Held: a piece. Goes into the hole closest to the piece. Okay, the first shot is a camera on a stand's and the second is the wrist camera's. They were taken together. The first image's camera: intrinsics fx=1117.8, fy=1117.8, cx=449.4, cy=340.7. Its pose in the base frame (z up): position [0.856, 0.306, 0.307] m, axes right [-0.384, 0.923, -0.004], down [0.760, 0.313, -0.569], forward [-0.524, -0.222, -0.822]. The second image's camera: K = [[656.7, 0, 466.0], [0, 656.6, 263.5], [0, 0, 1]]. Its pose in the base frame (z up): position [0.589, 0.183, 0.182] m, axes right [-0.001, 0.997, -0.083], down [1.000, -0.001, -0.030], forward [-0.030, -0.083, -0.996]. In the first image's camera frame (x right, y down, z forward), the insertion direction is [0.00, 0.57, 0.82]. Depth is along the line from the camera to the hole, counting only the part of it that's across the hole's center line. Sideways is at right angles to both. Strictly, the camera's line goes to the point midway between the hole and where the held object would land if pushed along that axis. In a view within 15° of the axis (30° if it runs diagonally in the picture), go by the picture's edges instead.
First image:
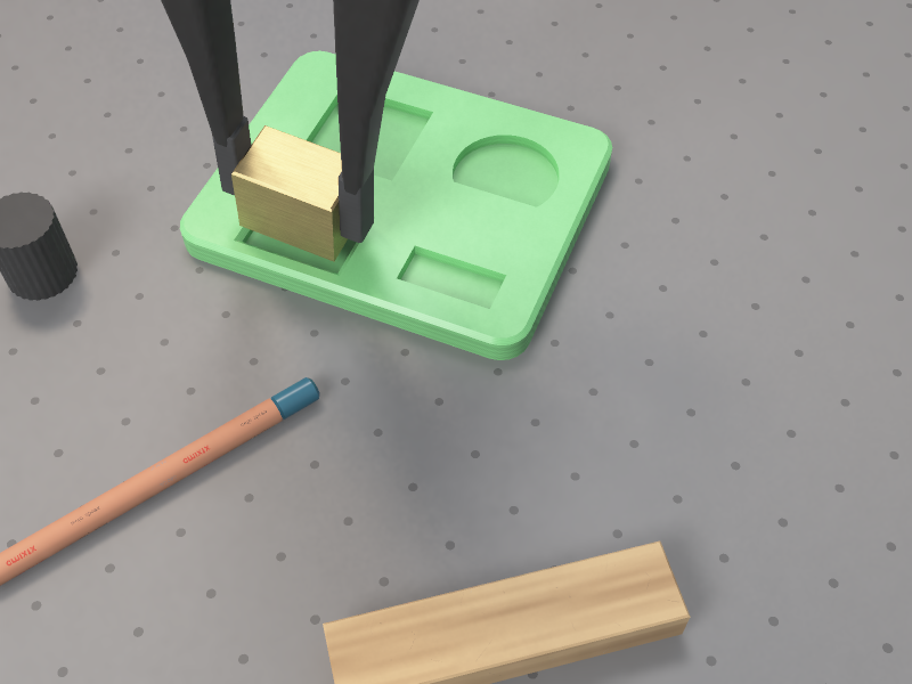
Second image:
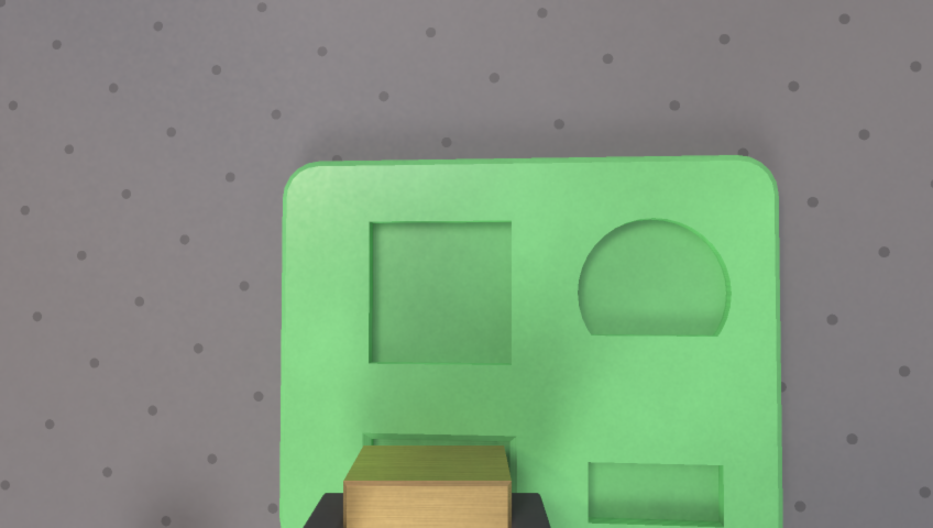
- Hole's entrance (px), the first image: x=304, y=228
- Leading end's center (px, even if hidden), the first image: x=302, y=220
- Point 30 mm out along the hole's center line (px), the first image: x=294, y=168
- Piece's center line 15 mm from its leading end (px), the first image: x=299, y=193
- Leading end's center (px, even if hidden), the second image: x=433, y=489
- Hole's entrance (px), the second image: x=439, y=488
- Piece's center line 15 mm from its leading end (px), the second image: x=430, y=511
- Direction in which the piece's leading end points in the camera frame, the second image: [0.00, 0.00, 1.00]
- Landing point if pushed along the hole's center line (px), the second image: x=435, y=485
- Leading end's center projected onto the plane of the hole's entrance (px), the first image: x=303, y=226
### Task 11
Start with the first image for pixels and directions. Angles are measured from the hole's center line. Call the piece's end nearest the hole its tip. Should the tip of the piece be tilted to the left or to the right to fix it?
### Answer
The tip should be tilted to the right.
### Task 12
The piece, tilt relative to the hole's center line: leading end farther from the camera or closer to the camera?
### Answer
Farther
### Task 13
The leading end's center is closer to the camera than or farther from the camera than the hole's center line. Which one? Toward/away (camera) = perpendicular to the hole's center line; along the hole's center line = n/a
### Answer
Farther
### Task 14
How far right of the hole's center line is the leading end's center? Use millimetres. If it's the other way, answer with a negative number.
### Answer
-0.4
